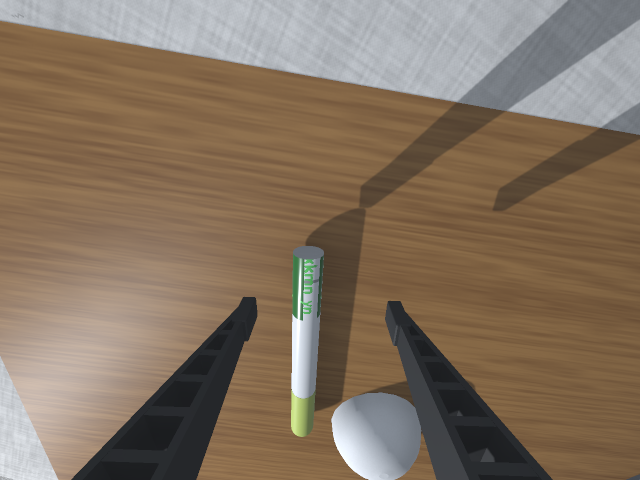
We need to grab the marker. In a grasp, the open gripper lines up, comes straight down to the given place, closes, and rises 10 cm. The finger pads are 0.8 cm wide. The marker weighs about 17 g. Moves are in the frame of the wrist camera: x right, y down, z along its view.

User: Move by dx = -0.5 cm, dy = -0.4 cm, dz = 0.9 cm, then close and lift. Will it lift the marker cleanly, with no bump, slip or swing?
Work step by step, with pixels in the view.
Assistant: Open fingertips: [252, 292] and [371, 295]
Their height above the table: 2.2 cm
Way in: clear.
Between the pads: nothing. They close 0.6 cm short of it.
Answer: No

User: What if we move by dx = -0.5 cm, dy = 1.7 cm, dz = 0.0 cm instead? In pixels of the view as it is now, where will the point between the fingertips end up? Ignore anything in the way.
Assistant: [310, 345]

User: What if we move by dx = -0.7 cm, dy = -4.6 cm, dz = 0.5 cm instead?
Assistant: [305, 208]
